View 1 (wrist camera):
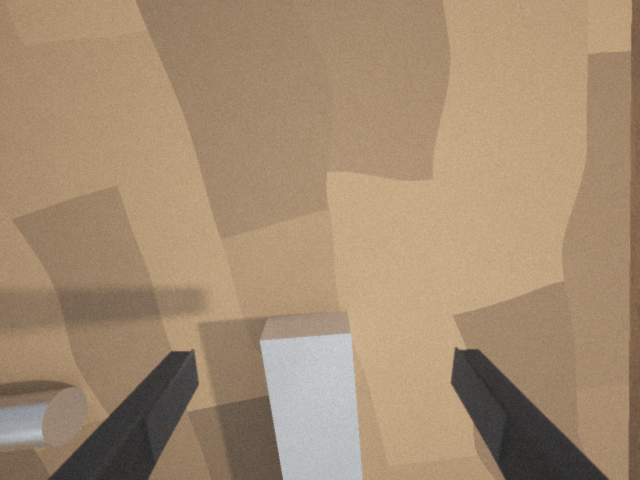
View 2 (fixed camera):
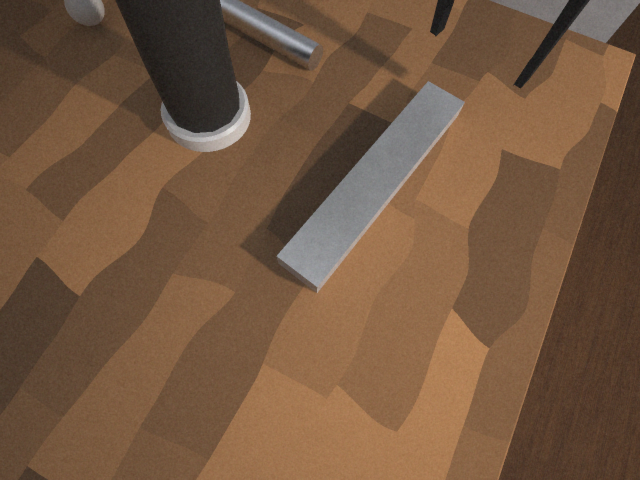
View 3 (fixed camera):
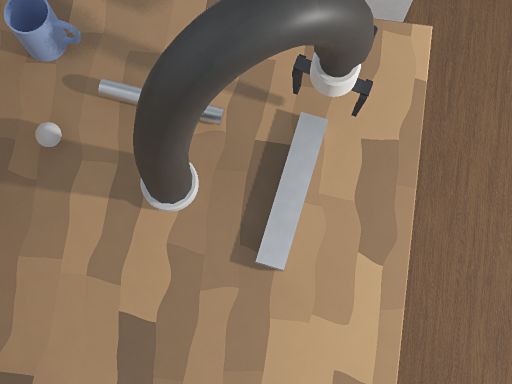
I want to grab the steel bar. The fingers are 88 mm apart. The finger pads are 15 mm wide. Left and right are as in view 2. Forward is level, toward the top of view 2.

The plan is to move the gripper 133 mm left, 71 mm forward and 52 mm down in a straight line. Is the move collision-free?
Yes
